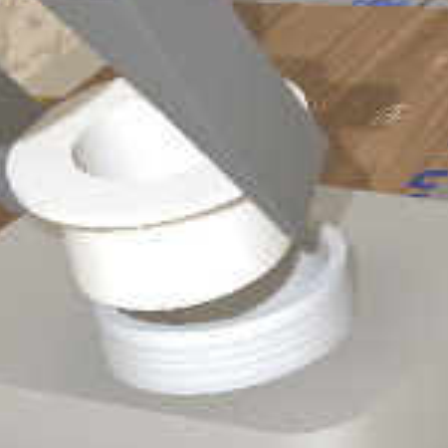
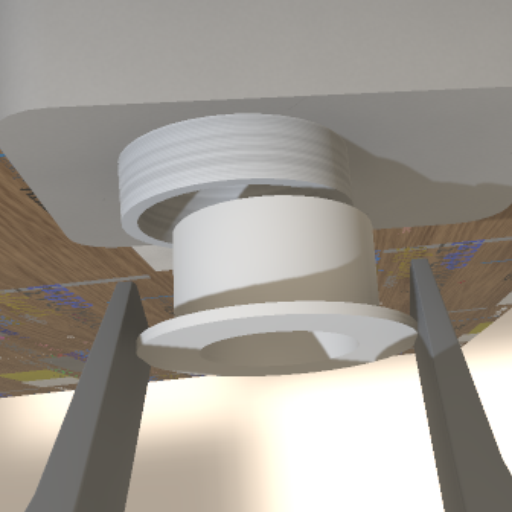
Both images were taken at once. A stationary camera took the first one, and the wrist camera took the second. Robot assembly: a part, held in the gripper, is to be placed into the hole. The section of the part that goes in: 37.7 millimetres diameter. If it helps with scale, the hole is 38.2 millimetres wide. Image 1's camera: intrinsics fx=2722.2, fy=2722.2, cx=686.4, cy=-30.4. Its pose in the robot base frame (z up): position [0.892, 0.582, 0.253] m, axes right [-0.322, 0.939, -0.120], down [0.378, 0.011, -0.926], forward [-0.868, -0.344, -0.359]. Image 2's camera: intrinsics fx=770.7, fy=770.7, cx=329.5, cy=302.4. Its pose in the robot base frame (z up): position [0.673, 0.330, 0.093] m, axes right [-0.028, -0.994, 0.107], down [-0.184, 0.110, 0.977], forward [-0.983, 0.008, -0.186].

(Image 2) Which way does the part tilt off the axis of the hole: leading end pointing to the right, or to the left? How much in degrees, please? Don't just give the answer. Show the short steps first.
Leading end at (273, 235)
20 mm back along its center line: (279, 337)
If it were straight, that would be at (283, 339)
The difference has a component of 4.3 px to the left
At about 5.43 px/mm, that's 4.3 / 5.43 = 0.8 mm
Its tail end leans asin(0.8 / 20) = 2° that way, so its leading end points to the right
=> right, 2°

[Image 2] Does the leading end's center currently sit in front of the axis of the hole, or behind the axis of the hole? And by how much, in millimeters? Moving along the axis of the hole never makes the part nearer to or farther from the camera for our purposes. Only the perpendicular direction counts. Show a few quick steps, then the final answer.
Image 2: leading end at (273, 235), hole at (239, 219)
Image 1: leading end at (184, 248), hole at (219, 270)
Let g be the gap along the axis, d the offset away from image 2's camera, and s the offset to the right in image 2
s ≈ 6.1 mm
In image 2 it looks 3.5 mm out along the axis: 0.95 g + 0.3 d - 0.01 s = 3.5
In image 1 it looks -5.1 mm across the axis (right is positive): 0.62 d - 0.78 s = -5.1
Solving: g = 3.9 mm, d = -0.6 mm
=> in front, 0.6 mm

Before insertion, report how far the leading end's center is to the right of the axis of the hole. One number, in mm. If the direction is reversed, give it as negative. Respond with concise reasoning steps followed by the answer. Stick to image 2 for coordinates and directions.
Leading end at (273, 235), hole at (239, 219)
Gap along the axis ≈ 3.9 mm
Pushed straight in, it lands at (271, 216)
Its miss has a component of 31.9 px to the right
Scale that way ≈ 5.25 px/mm
Offset = 31.9 / 5.25 = 6.1 mm
=> 6.1

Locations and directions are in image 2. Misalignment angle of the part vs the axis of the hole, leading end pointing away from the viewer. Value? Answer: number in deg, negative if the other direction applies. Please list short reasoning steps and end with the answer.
If it were straight, the part would be seen about 74° from end-on
It's seen about 69° from end-on
Its tail end leans 74 - 69 = 5° toward the viewer, so its leading end points away from the viewer
=> 5
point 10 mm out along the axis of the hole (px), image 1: (208, 218)
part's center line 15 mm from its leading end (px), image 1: (166, 173)
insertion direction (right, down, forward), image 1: [0.12, 0.93, 0.36]
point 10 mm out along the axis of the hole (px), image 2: (244, 270)
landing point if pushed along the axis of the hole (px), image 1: (188, 268)
